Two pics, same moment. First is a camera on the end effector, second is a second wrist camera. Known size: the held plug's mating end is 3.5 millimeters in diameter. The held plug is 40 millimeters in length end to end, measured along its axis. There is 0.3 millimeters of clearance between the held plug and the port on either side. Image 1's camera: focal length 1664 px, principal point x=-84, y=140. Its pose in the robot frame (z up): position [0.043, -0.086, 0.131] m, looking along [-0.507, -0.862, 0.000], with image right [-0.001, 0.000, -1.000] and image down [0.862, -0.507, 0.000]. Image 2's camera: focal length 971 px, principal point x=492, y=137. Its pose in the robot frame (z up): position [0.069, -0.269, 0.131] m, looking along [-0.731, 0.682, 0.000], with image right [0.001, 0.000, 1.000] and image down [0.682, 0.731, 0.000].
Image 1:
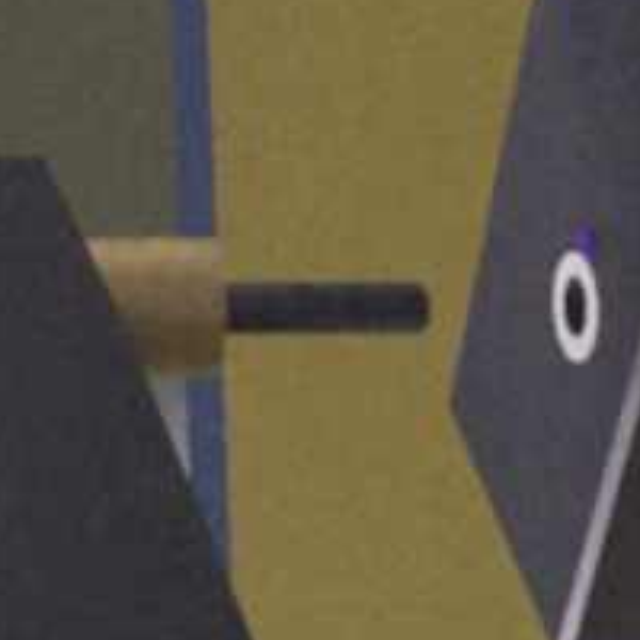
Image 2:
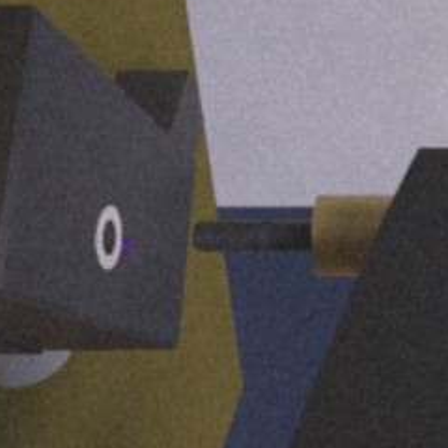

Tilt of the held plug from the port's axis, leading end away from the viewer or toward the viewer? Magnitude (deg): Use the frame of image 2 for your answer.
0 degrees
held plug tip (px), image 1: x=425, y=308
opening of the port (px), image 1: x=575, y=306
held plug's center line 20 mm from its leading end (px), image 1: x=122, y=308
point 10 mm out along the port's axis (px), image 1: x=424, y=306
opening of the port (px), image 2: x=109, y=237
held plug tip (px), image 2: x=195, y=236
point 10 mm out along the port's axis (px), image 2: x=197, y=237
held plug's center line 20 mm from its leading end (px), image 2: x=371, y=235
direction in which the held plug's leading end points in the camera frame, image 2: [-1.00, 0.00, 0.00]
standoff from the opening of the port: 9.8 mm
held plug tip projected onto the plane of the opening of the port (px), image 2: x=108, y=236
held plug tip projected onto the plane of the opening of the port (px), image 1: x=574, y=308
